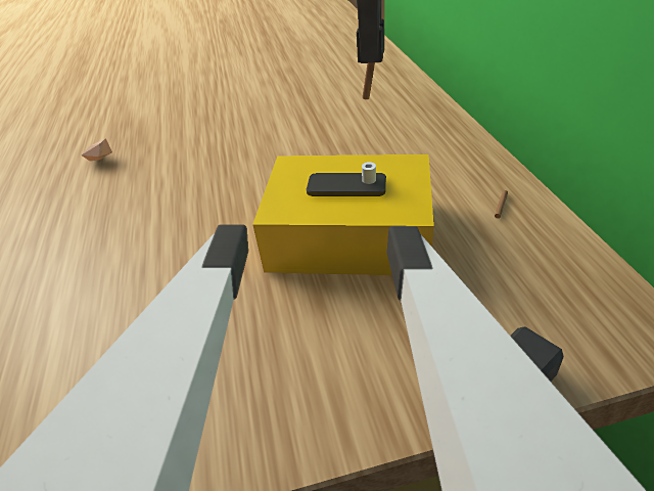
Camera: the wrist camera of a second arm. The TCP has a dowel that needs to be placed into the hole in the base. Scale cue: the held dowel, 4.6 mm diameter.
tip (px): (365, 97)
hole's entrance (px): (368, 165)
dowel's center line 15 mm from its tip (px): (369, 75)
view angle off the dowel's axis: 60.3°
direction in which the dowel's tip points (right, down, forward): [-0.08, 0.68, 0.73]
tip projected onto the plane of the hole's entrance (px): (367, 166)
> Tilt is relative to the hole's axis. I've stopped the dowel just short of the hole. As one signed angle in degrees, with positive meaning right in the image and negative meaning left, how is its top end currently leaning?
9.7°
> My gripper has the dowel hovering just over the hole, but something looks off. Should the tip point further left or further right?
Further right.
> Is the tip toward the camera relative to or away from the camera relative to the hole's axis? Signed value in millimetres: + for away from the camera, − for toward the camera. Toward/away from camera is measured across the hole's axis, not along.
-0.1
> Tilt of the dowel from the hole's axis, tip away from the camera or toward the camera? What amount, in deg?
5.5° away
